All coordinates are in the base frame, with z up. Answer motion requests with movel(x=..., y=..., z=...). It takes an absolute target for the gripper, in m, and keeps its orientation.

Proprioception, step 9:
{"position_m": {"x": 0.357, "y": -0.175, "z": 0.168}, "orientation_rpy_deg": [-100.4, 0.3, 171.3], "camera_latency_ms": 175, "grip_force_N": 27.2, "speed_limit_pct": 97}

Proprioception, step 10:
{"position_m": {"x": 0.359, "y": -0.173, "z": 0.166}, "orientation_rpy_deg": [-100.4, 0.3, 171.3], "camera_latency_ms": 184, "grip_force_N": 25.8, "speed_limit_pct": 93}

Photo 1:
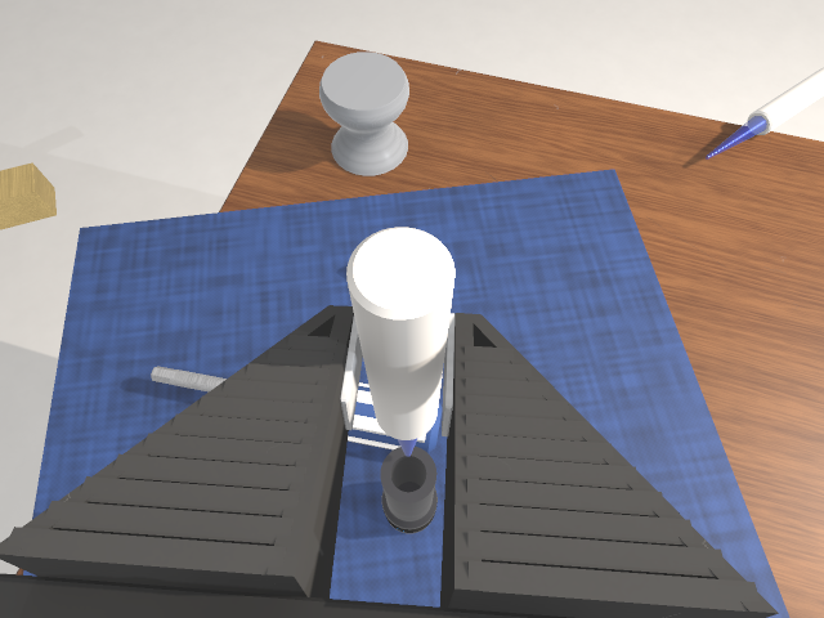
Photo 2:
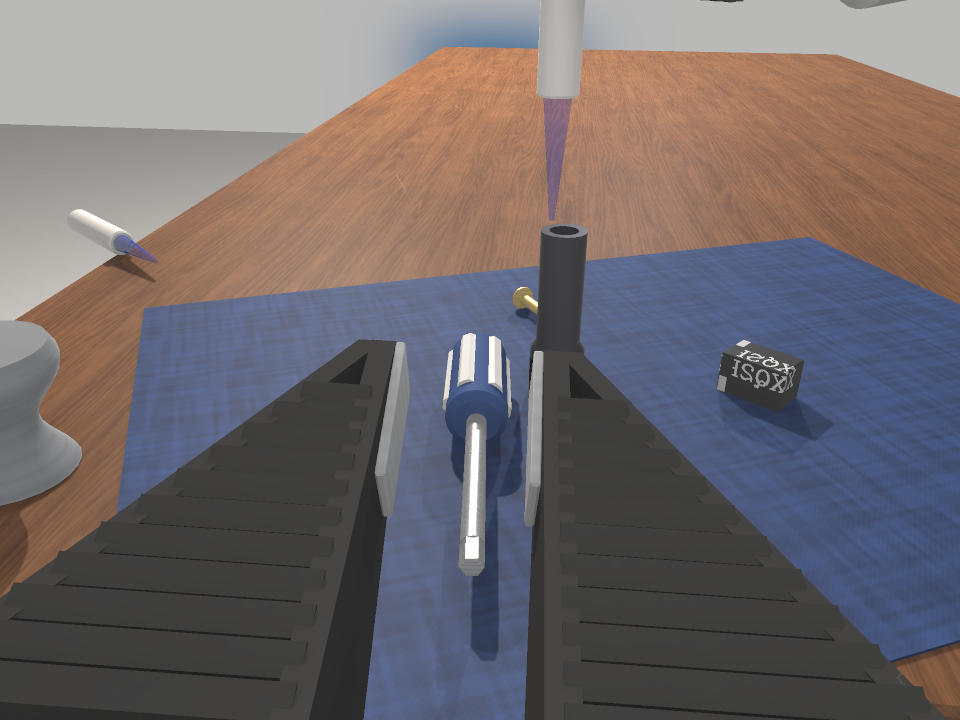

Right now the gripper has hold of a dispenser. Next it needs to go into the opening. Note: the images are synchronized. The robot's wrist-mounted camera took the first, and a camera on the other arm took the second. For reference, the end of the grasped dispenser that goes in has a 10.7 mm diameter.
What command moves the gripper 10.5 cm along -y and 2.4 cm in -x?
movel(x=0.335, y=-0.278, z=0.166)
